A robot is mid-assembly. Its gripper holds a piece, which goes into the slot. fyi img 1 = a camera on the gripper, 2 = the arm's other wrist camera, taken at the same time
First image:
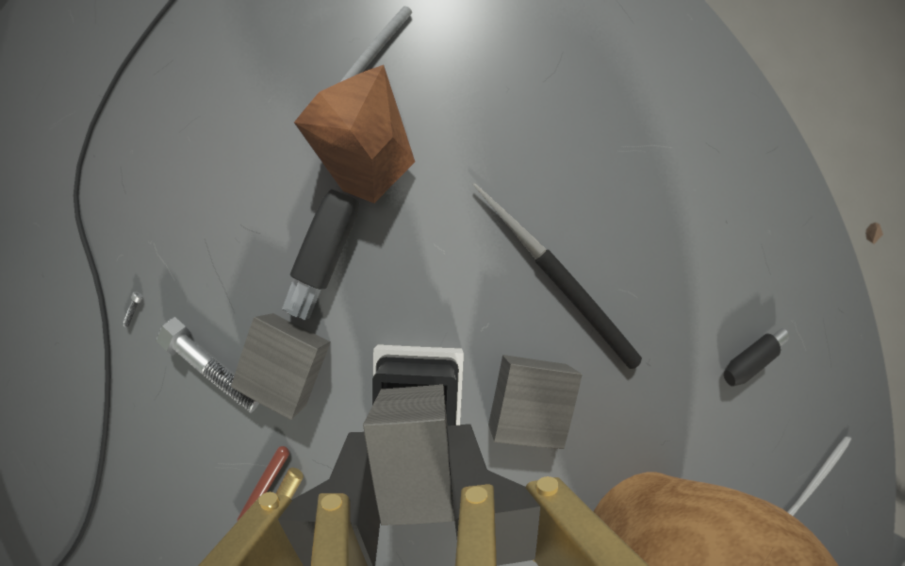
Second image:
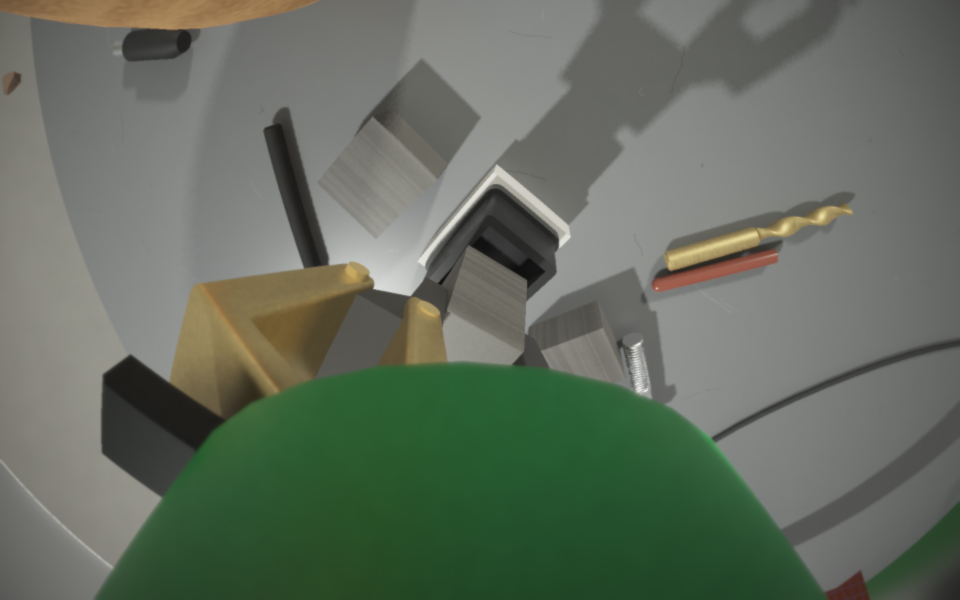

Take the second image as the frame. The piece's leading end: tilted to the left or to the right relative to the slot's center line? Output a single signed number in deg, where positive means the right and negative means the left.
0.0
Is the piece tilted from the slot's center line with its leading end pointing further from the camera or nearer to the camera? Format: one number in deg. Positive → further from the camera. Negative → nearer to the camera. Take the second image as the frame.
0.0
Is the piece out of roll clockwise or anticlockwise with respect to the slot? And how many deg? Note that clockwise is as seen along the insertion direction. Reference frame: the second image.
7.8° anticlockwise
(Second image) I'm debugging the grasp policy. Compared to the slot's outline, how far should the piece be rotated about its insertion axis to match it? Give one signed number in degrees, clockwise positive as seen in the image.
7.8°
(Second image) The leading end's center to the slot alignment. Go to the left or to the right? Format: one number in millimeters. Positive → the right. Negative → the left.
2.9
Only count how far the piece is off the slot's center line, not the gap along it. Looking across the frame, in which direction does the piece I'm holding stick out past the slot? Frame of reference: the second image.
To the left.
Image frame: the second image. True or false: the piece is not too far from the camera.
False
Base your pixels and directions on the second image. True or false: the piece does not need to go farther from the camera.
True
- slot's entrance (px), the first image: (413, 428)
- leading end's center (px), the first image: (417, 430)
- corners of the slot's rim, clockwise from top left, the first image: (381, 382), (447, 385), (443, 470), (381, 467)
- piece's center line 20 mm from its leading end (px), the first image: (413, 454)
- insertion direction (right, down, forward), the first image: [-0.04, 0.00, 1.00]
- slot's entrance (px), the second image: (484, 283)
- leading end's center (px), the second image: (471, 298)
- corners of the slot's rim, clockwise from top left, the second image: (489, 225), (545, 271), (479, 333), (427, 294)
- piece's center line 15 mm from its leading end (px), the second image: (464, 327)
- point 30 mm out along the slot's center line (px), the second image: (472, 339)
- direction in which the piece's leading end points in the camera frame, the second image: [0.11, -0.53, 0.84]
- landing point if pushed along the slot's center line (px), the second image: (474, 285)
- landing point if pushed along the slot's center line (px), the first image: (418, 421)
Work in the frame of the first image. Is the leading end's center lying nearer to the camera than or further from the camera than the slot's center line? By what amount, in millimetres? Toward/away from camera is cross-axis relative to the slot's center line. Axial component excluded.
2.9 mm nearer
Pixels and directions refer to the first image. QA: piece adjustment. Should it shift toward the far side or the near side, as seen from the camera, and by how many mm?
Far side, 2.9 mm
